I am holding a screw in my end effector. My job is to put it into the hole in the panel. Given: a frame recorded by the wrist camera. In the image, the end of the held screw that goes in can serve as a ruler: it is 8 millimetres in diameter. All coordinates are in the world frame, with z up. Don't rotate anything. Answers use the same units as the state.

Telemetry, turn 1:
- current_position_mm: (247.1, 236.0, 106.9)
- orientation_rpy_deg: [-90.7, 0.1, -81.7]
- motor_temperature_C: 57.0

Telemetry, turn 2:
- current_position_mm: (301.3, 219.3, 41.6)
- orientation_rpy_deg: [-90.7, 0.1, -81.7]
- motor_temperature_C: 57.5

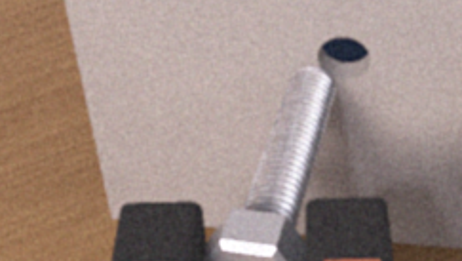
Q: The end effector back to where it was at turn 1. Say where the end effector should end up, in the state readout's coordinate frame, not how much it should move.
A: (247.1, 236.0, 106.9)
